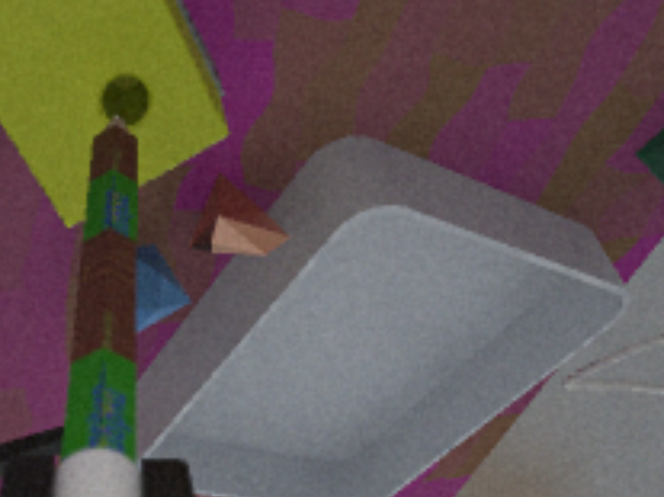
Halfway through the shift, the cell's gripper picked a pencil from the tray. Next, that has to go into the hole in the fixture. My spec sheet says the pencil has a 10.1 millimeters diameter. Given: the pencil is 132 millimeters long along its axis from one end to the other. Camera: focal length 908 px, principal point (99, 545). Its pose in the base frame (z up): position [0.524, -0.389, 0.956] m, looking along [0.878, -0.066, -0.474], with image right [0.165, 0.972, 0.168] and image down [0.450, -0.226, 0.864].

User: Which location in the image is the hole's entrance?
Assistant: (125, 102)

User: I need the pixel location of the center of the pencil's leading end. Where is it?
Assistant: (116, 117)

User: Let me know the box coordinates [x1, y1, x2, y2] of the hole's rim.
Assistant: [101, 76, 149, 127]

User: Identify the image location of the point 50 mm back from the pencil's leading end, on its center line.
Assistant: (111, 221)

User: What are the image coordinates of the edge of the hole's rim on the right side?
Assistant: (149, 102)

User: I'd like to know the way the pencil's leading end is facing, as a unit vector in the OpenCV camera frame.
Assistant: [0.03, -0.70, 0.71]

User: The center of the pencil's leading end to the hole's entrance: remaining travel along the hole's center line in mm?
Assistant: 9.8 mm

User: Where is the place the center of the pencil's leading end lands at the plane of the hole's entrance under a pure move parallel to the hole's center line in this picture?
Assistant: (117, 102)

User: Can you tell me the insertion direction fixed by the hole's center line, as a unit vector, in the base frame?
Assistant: [0.34, 0.12, -0.93]

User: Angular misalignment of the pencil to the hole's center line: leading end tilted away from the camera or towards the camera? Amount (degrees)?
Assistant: towards, 2 degrees

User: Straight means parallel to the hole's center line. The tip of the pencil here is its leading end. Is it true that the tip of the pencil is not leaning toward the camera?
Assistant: No

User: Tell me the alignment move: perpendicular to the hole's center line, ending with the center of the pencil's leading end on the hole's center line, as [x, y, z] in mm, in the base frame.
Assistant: [0.3, 1.8, 0.3]

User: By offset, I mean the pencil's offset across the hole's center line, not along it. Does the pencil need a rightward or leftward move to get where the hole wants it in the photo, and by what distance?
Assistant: Rightward, 1.9 mm

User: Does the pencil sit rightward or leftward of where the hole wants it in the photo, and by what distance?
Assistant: Leftward, 1.9 mm
